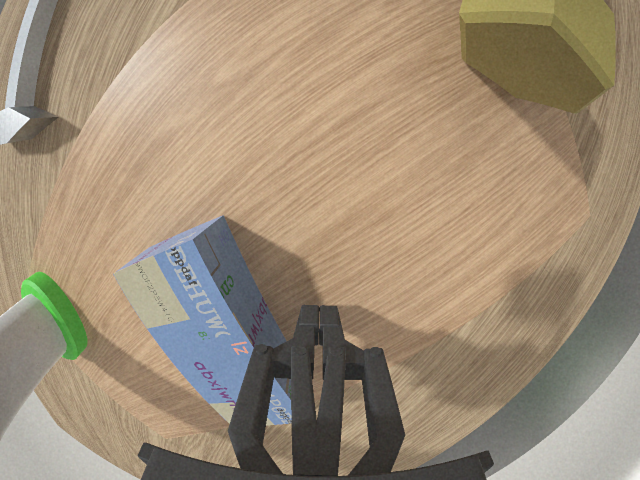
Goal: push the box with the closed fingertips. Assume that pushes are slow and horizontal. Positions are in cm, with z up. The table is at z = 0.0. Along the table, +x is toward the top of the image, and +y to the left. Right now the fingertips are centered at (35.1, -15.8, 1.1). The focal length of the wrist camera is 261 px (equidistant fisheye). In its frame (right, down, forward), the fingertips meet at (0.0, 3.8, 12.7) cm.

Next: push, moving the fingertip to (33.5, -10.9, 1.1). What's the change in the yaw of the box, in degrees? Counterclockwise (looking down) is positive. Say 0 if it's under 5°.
0

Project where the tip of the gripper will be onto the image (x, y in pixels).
(231, 335)

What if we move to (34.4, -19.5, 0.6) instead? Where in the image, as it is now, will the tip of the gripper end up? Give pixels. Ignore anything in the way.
(389, 319)
